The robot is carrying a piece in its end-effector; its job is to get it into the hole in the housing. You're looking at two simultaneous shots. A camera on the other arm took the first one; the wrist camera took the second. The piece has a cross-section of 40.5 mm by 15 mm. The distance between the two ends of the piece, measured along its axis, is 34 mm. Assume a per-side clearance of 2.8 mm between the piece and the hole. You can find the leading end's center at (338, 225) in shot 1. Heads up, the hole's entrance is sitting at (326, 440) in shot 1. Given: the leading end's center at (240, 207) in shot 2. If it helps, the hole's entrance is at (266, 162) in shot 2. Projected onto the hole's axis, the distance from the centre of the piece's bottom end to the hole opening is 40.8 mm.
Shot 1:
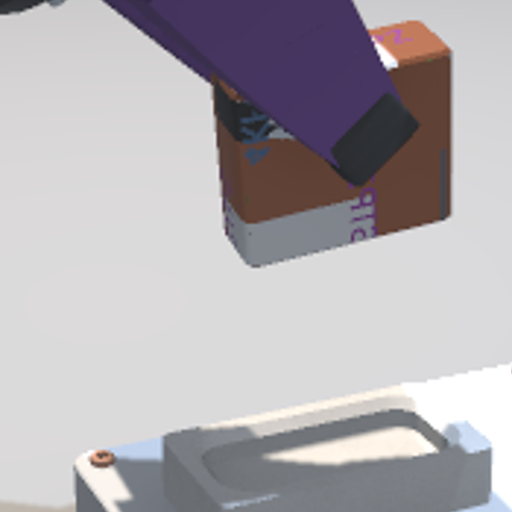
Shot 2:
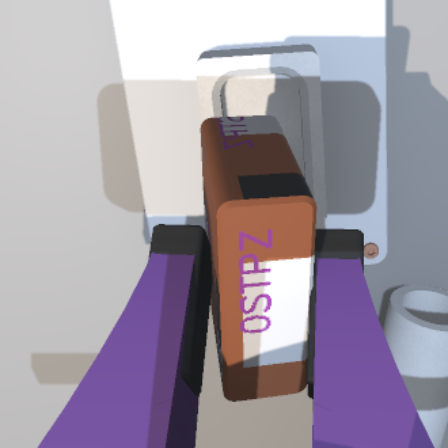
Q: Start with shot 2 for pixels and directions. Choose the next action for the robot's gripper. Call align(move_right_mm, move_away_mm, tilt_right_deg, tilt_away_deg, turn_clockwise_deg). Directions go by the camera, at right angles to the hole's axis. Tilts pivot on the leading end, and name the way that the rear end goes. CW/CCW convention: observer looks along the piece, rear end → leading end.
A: align(5.7, 4.0, -9, -7, -5)
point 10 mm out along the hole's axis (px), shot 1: (327, 393)
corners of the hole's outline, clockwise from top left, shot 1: (193, 441), (408, 396), (459, 440), (237, 490)
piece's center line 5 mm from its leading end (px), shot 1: (337, 202)
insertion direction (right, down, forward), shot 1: [0.01, 0.91, 0.41]
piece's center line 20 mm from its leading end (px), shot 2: (254, 261)
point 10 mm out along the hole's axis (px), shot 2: (266, 175)
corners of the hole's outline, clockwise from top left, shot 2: (217, 78), (299, 73), (309, 237), (236, 243)
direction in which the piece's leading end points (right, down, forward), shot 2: [-0.22, -0.50, 0.84]
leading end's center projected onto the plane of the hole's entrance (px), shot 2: (244, 147)
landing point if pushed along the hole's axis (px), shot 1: (336, 424)
